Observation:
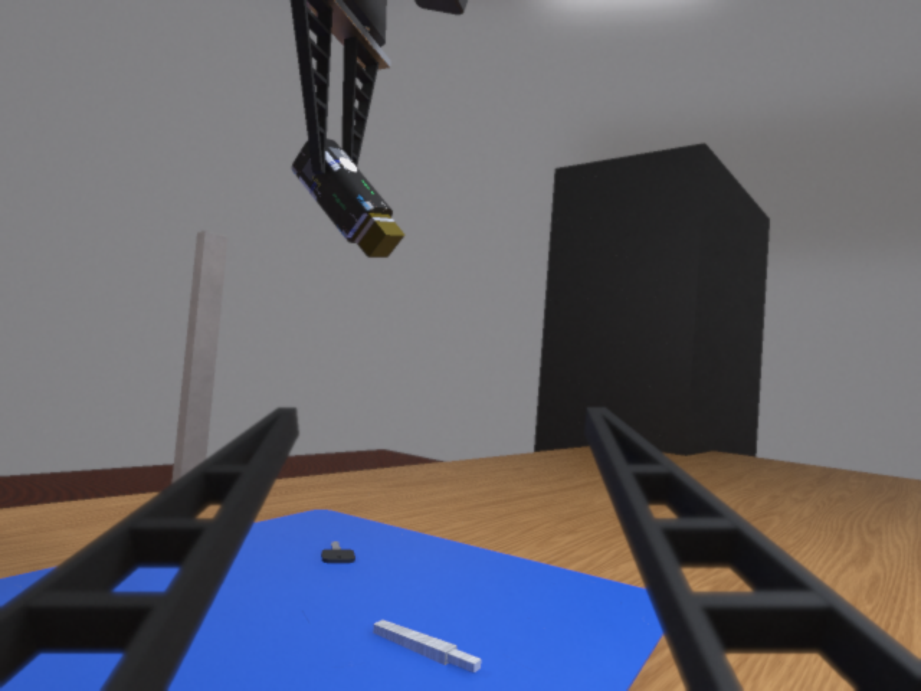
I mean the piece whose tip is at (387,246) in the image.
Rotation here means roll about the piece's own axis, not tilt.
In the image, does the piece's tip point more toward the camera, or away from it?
toward
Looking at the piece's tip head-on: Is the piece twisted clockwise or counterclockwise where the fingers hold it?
counterclockwise
